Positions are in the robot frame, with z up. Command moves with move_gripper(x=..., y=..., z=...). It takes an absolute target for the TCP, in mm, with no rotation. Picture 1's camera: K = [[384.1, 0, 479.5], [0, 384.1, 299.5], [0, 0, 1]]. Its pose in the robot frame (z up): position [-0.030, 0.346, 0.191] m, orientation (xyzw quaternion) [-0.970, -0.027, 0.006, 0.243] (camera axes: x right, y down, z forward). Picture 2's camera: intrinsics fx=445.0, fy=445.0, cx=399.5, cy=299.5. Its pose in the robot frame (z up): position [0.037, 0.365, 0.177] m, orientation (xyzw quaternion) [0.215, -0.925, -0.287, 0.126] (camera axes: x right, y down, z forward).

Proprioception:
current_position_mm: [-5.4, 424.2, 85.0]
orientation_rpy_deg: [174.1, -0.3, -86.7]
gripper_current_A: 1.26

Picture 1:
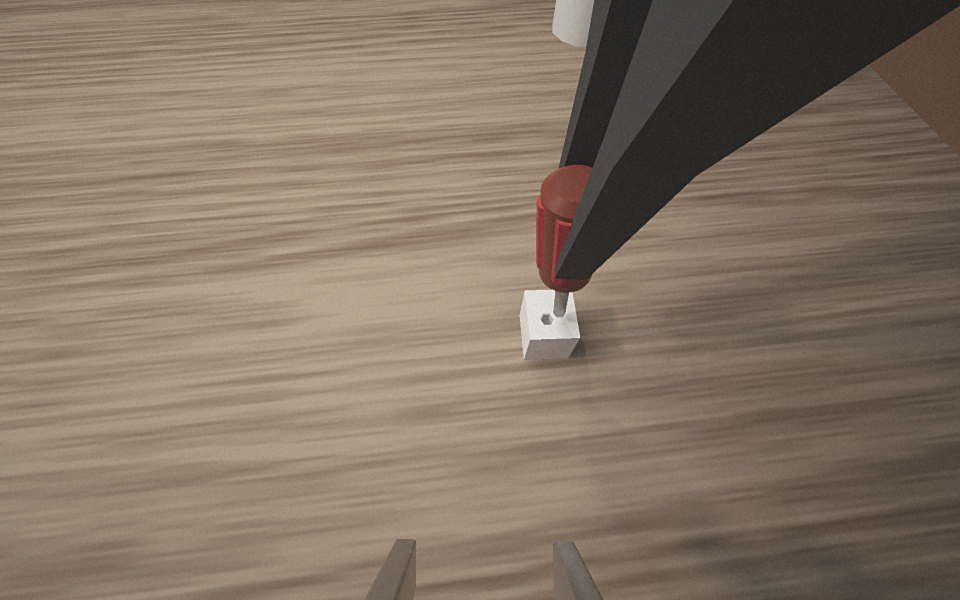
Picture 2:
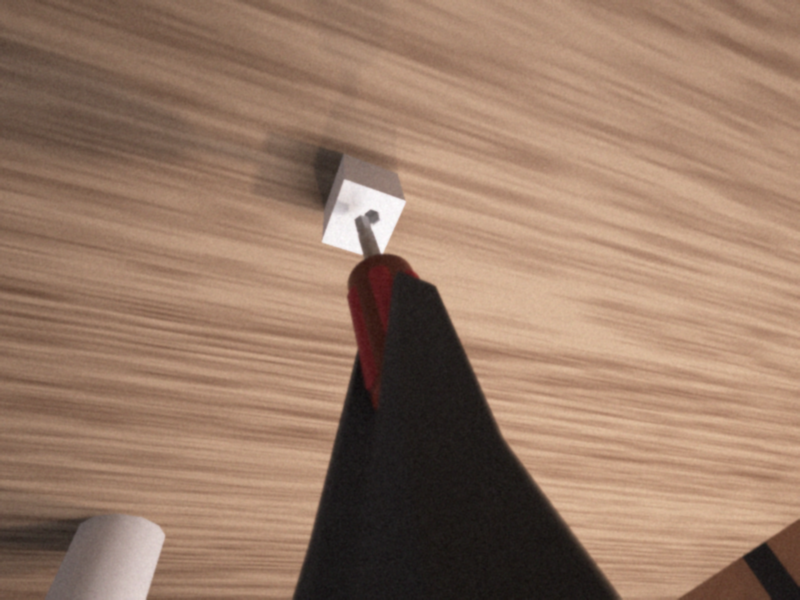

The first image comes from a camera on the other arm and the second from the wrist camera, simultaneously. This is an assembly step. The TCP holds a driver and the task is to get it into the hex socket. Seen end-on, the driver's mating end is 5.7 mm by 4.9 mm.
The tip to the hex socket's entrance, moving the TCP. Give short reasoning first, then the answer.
Now at [-5.4, 424.2, 85.0]
Move by [-4.3, -0.3, -6.5]
x: -5.4 - 4.3 = -9.7
y: 424.2 - 0.3 = 423.9
z: 85.0 - 6.5 = 78.5
Final answer: move_gripper(x=-9.7, y=423.9, z=78.5)
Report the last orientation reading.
[174.1, -0.3, -86.7]
